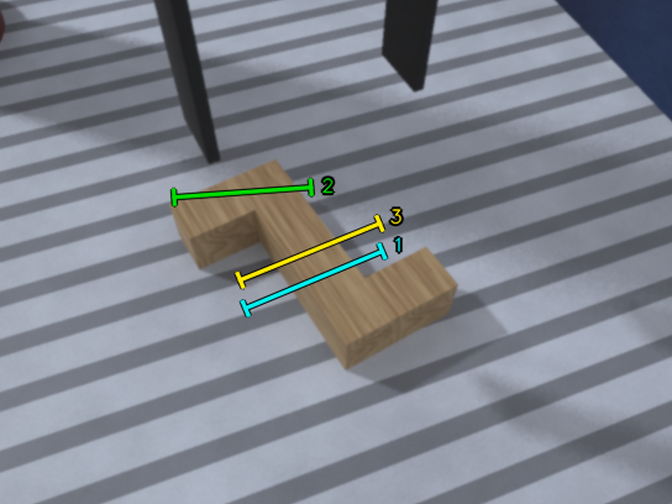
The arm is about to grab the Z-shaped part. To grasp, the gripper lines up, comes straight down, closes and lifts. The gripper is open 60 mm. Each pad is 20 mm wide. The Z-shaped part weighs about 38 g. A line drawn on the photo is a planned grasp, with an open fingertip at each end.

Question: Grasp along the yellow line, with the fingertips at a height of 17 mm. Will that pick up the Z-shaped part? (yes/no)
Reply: yes
